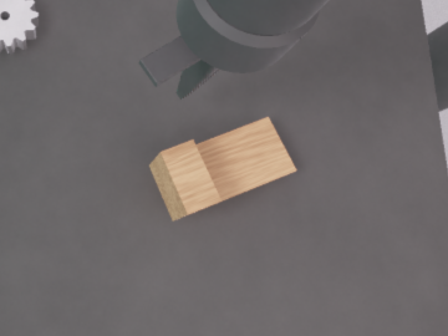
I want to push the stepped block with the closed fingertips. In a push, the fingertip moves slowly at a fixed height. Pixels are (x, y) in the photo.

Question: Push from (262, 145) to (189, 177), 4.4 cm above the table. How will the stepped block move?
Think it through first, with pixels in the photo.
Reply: In the photo, it goes mostly left.
The center of mass is at (209, 171). Projected to the push's height, it's at (219, 165).
The push's line passes through the center of mass.
Pushing left, through the center of mass, slides it with almost no turn.
Answer: It slides along with almost no turn.
